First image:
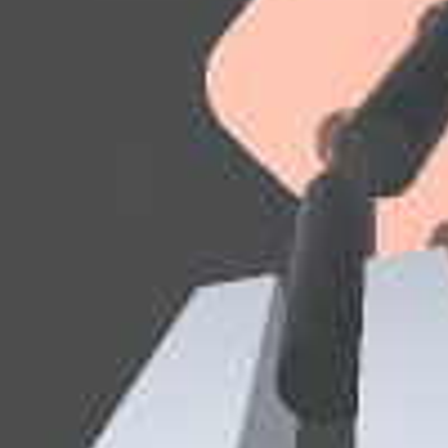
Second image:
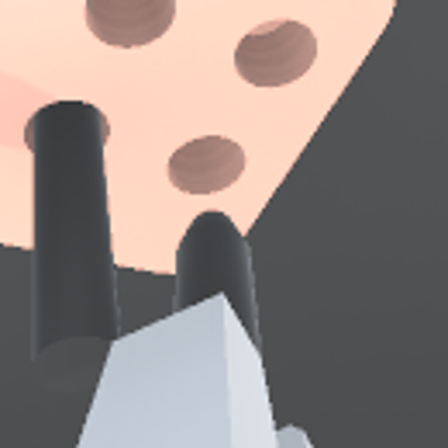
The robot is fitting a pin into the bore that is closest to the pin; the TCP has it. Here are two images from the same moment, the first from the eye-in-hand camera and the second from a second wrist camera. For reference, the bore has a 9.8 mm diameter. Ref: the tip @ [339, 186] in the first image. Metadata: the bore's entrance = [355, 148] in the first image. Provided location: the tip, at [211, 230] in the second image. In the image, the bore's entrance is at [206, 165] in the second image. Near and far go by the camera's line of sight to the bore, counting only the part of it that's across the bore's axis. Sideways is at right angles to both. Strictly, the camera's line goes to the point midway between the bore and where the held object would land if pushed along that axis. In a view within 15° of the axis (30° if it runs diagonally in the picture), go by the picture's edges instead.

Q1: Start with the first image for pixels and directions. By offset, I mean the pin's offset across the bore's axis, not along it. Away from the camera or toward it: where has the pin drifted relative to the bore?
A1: Toward it
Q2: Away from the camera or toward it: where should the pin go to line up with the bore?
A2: Away from it
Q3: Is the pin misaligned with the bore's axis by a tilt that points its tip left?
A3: yes
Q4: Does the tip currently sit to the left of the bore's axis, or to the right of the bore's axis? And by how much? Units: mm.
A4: right, 1.2 mm
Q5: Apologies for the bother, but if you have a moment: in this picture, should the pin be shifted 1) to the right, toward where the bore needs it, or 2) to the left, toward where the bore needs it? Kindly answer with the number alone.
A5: 2
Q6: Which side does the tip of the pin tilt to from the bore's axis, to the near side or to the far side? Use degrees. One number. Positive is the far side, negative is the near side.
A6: 13
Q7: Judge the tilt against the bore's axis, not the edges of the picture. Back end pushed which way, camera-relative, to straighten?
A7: Away from the camera.
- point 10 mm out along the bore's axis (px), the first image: [325, 186]
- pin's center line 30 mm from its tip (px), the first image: [329, 330]
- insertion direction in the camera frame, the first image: [0.29, -0.55, 0.78]
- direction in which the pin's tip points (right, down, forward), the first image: [-0.01, -0.52, 0.86]
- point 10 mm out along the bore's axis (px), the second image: [221, 232]
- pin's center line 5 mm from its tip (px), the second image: [213, 258]
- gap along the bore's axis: 10.9 mm
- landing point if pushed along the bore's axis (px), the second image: [196, 157]
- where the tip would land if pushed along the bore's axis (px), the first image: [371, 144]
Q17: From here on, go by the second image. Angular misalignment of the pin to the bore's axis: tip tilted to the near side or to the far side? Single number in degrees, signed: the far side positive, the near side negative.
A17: 17
